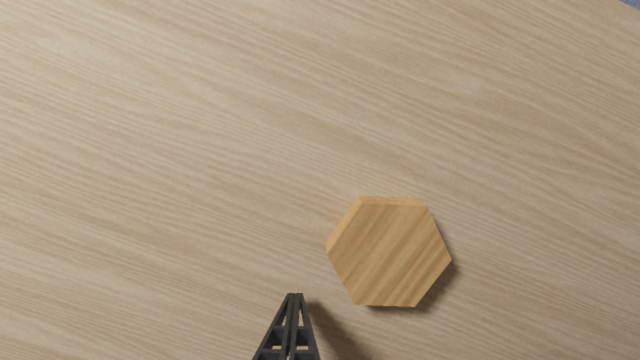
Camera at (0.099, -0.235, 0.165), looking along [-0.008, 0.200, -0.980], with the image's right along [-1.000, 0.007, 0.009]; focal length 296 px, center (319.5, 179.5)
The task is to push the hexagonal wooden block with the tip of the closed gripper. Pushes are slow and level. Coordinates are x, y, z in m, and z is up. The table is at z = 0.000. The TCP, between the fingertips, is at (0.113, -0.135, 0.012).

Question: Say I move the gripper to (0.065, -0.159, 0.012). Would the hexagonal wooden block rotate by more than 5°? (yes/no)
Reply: no
